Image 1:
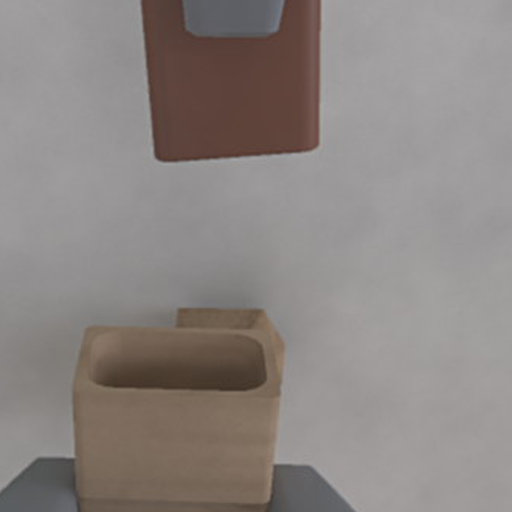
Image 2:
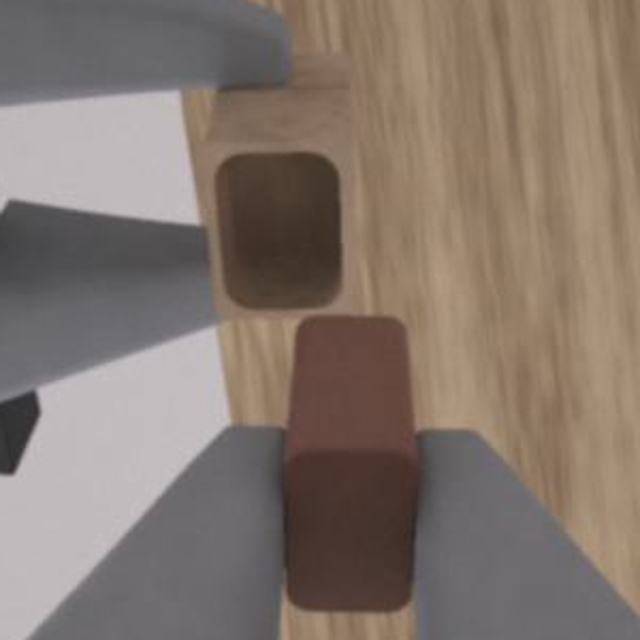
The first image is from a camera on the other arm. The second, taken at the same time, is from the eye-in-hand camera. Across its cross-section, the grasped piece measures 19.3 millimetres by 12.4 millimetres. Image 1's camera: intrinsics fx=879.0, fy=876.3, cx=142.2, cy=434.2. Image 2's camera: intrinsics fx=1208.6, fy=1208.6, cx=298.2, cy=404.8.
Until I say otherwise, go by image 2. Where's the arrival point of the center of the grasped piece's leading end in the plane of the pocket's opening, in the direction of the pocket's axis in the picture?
[352, 276]
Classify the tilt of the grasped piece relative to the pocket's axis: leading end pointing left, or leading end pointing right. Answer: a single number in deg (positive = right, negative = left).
0
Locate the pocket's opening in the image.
[280, 234]
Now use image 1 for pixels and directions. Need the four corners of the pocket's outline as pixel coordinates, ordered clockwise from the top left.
[94, 330], [261, 334], [269, 392], [82, 387]
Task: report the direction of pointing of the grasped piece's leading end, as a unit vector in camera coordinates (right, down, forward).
[0.10, 0.84, 0.53]
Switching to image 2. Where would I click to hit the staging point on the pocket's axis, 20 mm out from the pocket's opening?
[270, 320]
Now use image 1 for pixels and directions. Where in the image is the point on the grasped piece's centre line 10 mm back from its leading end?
[232, 56]
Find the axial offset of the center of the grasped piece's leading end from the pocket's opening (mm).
24.9 mm
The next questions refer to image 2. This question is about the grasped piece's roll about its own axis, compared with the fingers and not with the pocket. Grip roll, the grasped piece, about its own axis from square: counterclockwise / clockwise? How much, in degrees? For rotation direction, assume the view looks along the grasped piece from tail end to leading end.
0 deg
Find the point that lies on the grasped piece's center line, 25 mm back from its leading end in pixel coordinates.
[349, 523]
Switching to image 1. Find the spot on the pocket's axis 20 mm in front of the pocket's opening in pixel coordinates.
[181, 206]
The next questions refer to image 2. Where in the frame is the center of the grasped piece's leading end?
[350, 390]
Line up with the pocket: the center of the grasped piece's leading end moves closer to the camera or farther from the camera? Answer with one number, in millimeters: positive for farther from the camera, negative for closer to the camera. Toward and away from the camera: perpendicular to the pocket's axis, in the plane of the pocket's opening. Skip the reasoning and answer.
-5.5
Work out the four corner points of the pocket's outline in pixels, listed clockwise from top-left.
[211, 153], [339, 151], [343, 309], [225, 310]
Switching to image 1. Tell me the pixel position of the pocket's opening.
[176, 359]
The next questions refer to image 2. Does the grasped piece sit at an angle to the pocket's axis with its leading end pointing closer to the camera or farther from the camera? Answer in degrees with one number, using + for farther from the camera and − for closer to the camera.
+6
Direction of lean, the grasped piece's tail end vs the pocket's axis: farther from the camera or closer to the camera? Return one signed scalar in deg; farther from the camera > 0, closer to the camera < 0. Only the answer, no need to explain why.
-6
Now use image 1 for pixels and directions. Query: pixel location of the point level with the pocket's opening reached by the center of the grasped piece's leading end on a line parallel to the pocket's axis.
[224, 329]
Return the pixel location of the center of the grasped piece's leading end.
[235, 144]
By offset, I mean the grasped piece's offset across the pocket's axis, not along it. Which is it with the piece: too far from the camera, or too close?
Too far from the camera, 9.2 mm.
